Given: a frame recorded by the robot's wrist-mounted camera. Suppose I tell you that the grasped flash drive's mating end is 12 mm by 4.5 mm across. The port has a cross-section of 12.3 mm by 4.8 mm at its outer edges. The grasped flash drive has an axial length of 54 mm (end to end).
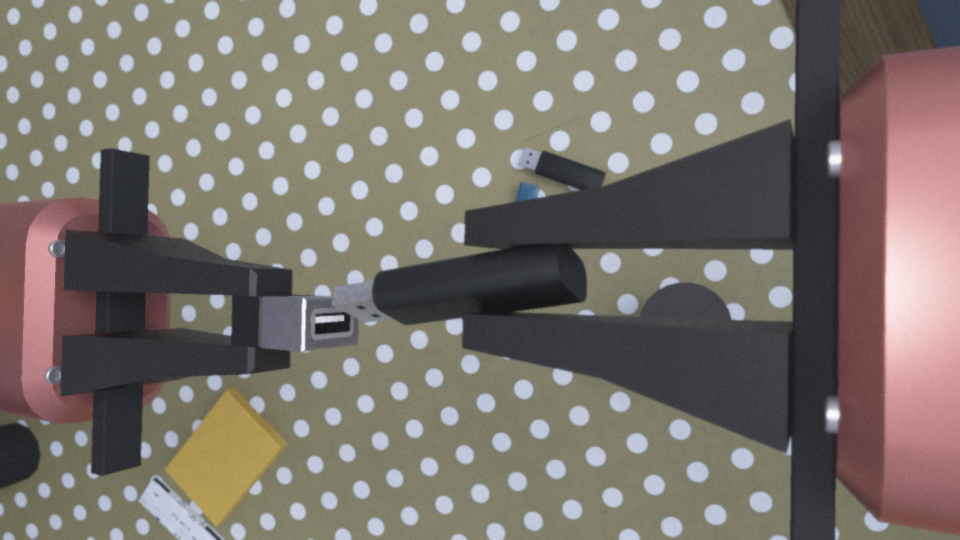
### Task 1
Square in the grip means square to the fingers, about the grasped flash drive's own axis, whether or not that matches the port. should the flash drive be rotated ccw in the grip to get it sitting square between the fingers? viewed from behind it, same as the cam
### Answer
yes

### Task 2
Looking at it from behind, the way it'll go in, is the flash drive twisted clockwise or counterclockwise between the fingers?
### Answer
clockwise

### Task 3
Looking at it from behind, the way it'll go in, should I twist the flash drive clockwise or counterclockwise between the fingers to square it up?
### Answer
counterclockwise

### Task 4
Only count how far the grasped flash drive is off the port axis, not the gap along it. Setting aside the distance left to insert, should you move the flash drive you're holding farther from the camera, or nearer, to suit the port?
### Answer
Farther

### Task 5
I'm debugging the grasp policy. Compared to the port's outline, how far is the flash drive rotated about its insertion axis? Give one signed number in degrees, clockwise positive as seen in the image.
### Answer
22.4°

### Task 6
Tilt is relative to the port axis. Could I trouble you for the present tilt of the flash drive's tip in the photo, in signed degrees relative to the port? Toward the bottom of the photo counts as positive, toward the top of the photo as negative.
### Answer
+8.8°

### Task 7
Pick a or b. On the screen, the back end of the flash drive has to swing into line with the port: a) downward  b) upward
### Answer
a

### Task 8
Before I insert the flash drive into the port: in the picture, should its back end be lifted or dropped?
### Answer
Dropped

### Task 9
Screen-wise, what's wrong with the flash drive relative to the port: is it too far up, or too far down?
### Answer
It's too far up on the screen.

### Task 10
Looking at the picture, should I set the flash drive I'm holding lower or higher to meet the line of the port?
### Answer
lower
